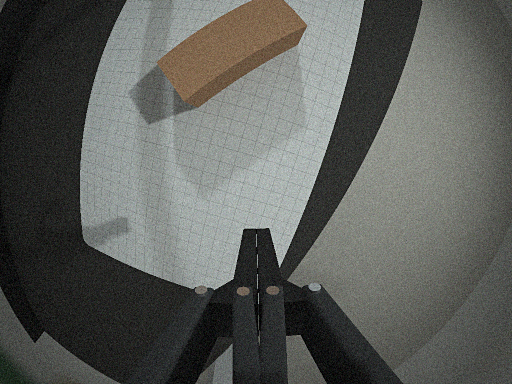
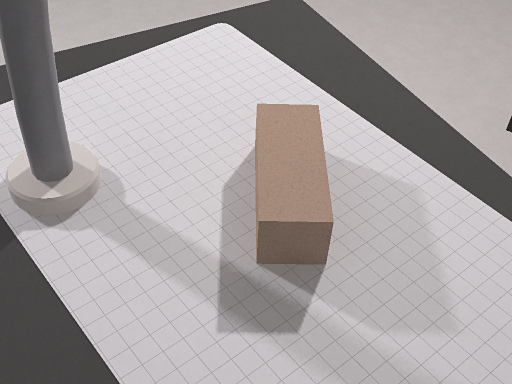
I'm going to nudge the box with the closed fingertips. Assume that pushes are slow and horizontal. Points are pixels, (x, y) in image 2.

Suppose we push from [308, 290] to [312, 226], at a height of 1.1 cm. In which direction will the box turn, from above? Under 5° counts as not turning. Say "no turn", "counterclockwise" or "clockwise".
counterclockwise
